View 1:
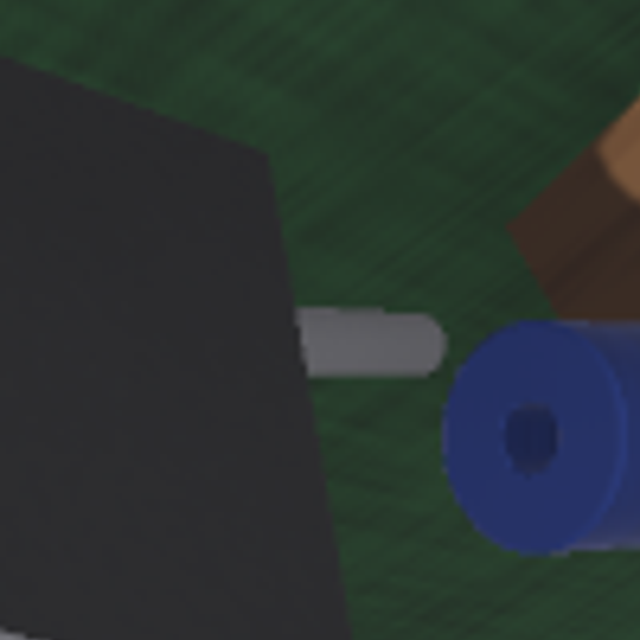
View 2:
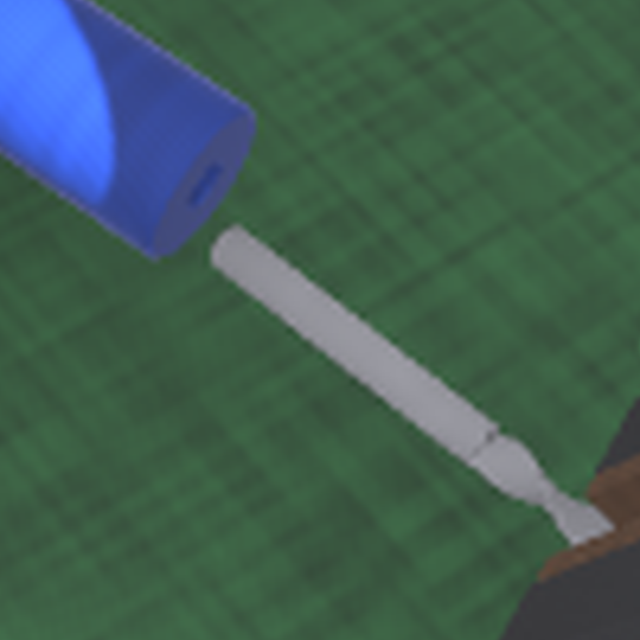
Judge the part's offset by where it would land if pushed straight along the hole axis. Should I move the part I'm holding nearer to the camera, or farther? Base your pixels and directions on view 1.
I should move it nearer.
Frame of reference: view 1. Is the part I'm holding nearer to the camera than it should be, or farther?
It's farther than it should be.
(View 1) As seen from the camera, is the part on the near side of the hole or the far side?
far
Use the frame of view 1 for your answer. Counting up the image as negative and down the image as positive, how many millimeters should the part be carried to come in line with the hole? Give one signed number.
+5.0 mm
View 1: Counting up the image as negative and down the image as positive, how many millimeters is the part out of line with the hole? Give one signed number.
-5.0 mm
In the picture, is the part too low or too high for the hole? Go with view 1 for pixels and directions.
It's too high in the picture.
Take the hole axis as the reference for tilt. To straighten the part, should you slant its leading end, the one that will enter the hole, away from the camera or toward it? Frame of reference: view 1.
toward
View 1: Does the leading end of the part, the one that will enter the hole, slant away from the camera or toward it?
away
